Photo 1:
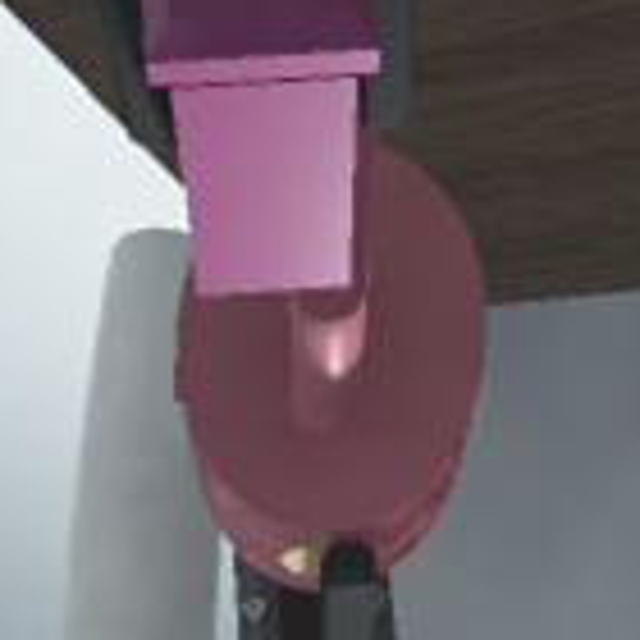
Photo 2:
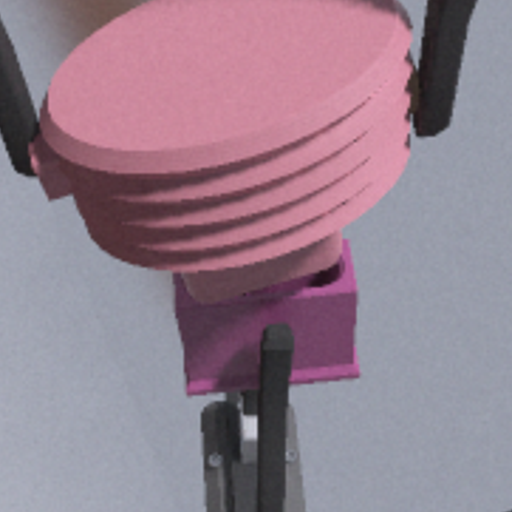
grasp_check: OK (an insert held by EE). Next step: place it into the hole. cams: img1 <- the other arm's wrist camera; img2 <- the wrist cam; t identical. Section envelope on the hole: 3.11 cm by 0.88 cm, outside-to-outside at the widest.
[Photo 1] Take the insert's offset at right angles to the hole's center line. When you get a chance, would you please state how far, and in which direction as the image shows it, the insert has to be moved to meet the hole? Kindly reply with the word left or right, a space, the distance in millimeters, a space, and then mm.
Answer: left 7.6 mm
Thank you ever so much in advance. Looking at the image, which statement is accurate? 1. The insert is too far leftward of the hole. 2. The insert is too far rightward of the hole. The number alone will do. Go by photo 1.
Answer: 2
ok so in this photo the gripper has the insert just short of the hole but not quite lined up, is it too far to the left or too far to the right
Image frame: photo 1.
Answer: too far to the right
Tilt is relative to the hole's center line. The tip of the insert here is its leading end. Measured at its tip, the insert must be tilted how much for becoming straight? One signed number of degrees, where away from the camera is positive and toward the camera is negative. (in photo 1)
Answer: +5°
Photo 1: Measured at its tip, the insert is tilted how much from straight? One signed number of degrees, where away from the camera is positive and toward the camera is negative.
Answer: -5°
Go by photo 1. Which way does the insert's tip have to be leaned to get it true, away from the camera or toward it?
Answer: Away
